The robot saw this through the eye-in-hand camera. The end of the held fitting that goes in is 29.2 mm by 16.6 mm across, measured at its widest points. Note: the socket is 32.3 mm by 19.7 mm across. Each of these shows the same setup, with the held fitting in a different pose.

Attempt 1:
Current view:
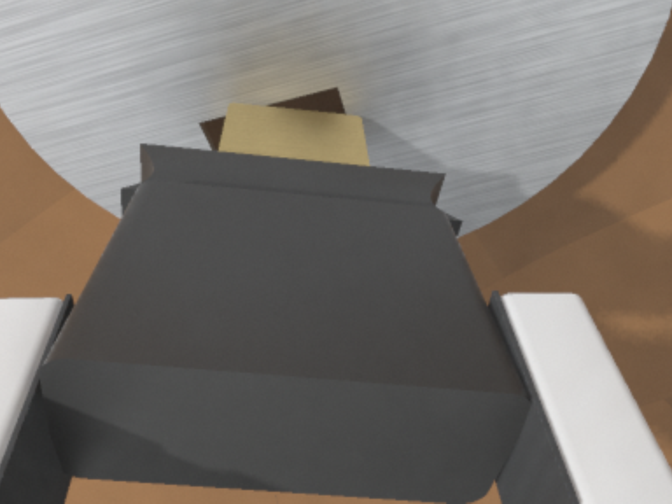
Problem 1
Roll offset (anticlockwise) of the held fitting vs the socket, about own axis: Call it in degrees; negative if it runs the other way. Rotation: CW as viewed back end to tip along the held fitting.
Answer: -23
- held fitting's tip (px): [291, 138]
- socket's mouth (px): [280, 139]
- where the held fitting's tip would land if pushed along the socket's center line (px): [291, 136]

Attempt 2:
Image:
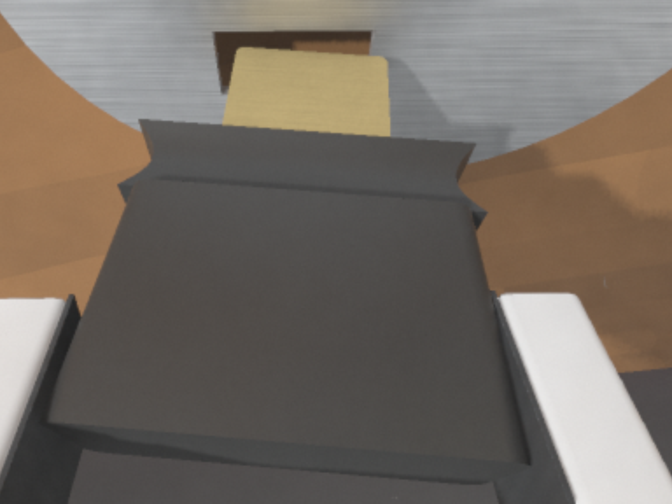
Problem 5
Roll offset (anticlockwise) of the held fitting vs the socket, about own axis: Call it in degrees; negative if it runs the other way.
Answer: -1
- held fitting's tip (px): [310, 78]
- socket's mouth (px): [293, 64]
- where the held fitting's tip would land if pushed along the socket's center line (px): [309, 64]

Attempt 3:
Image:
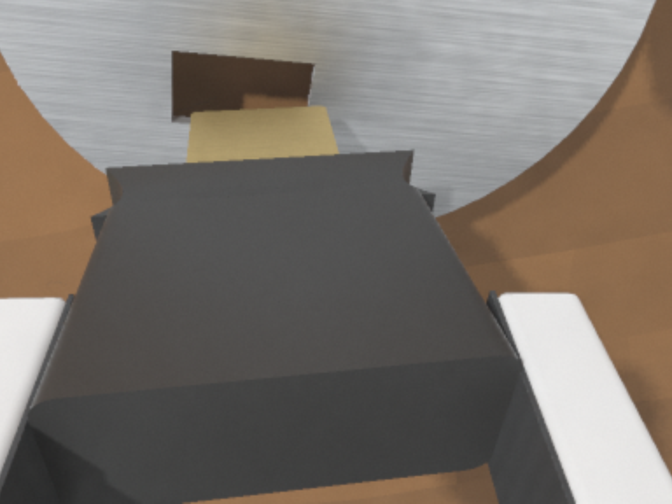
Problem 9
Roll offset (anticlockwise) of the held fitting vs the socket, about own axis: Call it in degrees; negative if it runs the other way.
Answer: 6
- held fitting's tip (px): [259, 138]
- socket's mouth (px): [241, 93]
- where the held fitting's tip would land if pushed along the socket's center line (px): [261, 116]

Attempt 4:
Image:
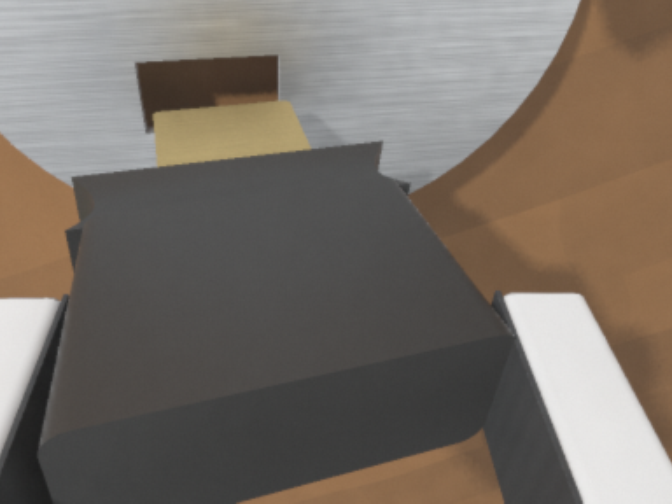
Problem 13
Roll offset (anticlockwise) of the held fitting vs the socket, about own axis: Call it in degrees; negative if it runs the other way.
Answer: -3
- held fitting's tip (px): [222, 135]
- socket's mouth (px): [210, 95]
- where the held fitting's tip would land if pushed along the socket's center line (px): [222, 109]

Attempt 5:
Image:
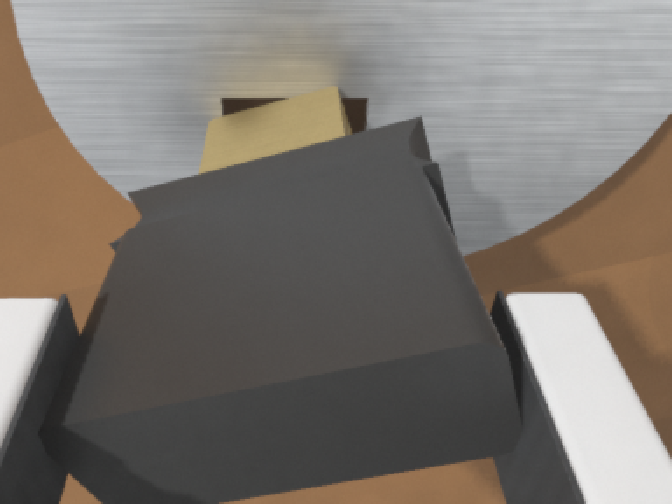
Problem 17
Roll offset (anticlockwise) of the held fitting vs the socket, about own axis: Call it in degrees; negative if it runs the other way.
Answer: 18
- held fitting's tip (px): [283, 130]
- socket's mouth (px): [295, 134]
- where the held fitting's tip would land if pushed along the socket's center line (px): [283, 130]

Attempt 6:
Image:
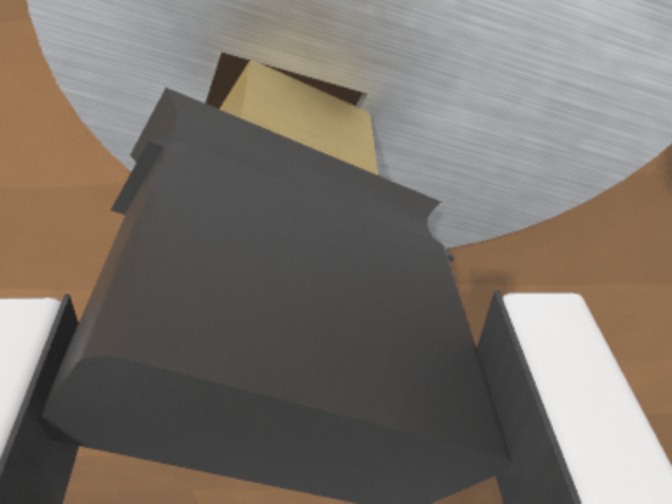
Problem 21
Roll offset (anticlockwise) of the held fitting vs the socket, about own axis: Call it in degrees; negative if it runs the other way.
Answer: -10
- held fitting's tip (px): [293, 110]
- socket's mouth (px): [281, 107]
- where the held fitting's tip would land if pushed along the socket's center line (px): [293, 110]

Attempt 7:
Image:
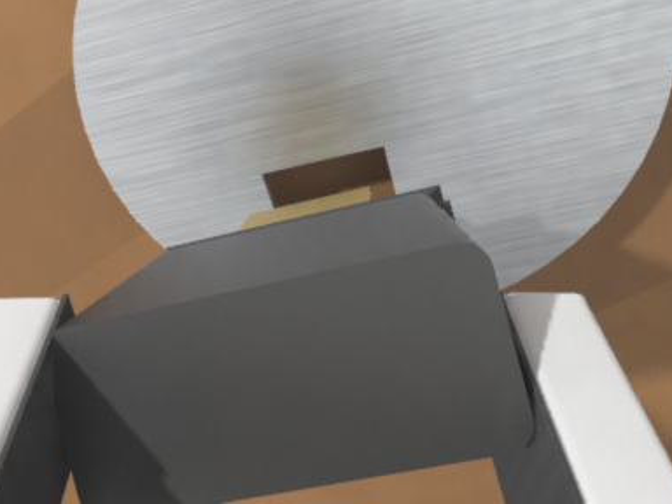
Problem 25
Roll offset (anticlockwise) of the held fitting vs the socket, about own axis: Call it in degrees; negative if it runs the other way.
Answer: 1
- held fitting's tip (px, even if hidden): [318, 232]
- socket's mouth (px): [331, 192]
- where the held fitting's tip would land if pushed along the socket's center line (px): [317, 198]
